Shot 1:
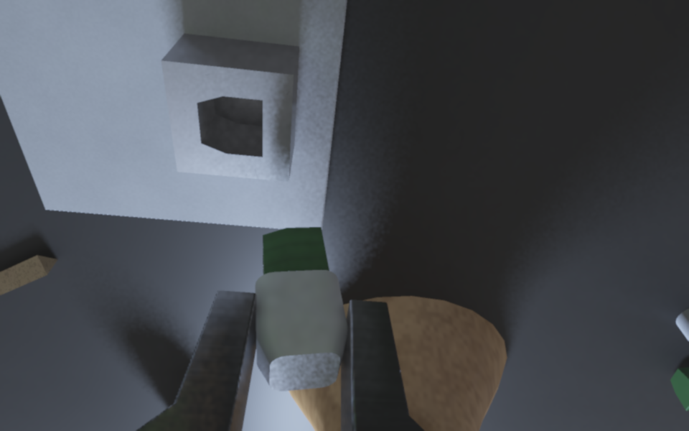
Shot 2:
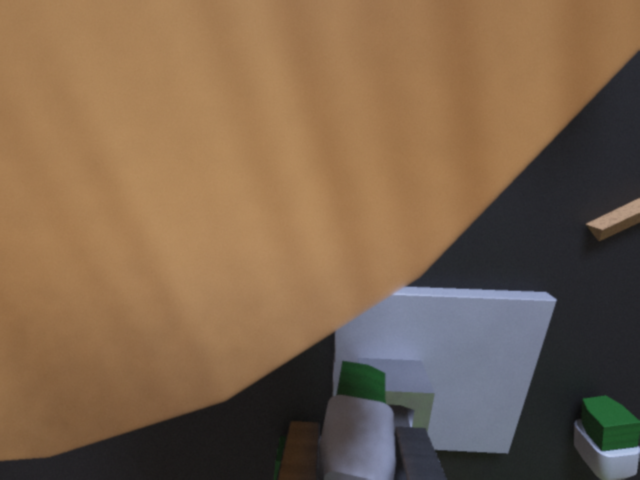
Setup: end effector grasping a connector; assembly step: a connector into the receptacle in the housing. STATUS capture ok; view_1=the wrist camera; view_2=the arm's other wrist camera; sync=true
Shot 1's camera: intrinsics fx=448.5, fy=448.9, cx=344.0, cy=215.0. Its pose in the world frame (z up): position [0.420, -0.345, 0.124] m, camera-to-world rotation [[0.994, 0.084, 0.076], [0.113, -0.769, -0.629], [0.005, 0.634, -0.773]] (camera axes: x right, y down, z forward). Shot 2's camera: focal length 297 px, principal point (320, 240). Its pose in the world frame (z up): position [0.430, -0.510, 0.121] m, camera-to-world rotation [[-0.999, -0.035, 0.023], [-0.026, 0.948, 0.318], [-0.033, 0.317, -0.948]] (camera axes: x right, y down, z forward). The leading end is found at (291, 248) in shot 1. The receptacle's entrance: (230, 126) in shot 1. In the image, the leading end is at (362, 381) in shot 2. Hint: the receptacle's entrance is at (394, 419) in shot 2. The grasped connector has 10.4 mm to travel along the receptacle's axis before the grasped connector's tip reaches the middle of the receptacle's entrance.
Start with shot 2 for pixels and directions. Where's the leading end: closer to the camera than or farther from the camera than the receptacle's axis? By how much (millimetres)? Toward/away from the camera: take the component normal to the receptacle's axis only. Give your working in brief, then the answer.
Shot 2: leading end at (362, 381), receptacle at (394, 419)
Shot 1: leading end at (291, 248), receptacle at (230, 126)
Let g be the gap along the axis, d the offset away from shot 2's camera, and s the offset to the right in shot 2
s ≈ -9.4 mm
In shot 2 it looks -12.8 mm out along the axis: 0.77 g + 0.64 d + 0.03 s = -12.8
In shot 1 it looks 23.6 mm out along the axis: 0.52 g - 0.71 d + 0.48 s = 23.6
Solving: g = 10.4 mm, d = -32.0 mm
=> 32.0 mm closer
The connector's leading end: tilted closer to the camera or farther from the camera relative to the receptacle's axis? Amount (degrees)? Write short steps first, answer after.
Leading end at (362, 381)
30 mm back along its center line: (355, 466)
If it were straight, that would be at (374, 469)
The difference has a component of 3.8 px closer to the camera
At about 2.75 px/mm, that's 3.8 / 2.75 = 1.4 mm
Its rear end leans asin(1.4 / 30) = 3° that way, so its leading end points farther from the camera
=> 3° farther
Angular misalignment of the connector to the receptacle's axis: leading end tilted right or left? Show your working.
Leading end at (362, 381)
30 mm back along its center line: (355, 466)
If it were straight, that would be at (374, 469)
The difference has a component of 17.9 px left
At about 3.84 px/mm, that's 17.9 / 3.84 = 4.7 mm
Its rear end leans asin(4.7 / 30) = 9° that way, so its leading end points right
=> right
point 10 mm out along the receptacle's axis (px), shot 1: (222, 148)
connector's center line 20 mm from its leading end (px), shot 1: (297, 307)
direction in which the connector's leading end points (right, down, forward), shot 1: [-0.16, -0.65, 0.75]
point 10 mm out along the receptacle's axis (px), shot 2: (399, 442)
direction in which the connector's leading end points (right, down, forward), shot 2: [0.19, -0.30, 0.93]
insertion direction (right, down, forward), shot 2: [0.03, -0.32, 0.95]
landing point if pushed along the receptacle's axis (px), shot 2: (359, 360)
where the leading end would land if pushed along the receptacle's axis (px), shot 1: (294, 223)
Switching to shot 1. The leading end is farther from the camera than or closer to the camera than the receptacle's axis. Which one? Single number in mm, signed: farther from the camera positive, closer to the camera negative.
25.6
